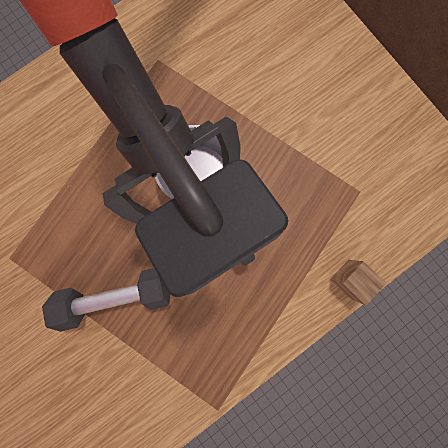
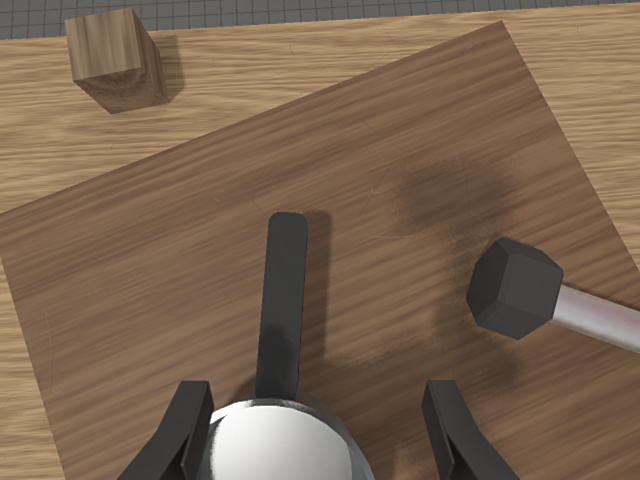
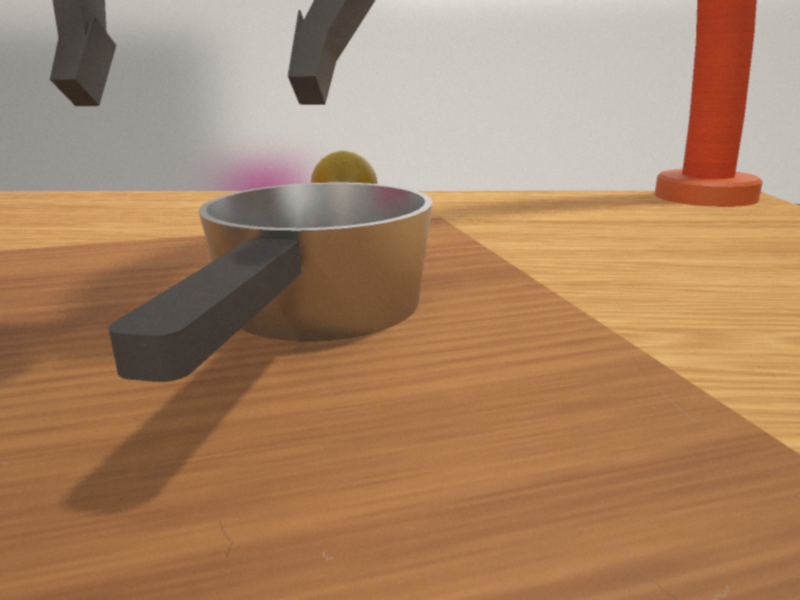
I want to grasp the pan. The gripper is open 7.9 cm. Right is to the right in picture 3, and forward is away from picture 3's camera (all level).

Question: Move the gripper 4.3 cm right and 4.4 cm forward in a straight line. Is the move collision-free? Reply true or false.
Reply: true
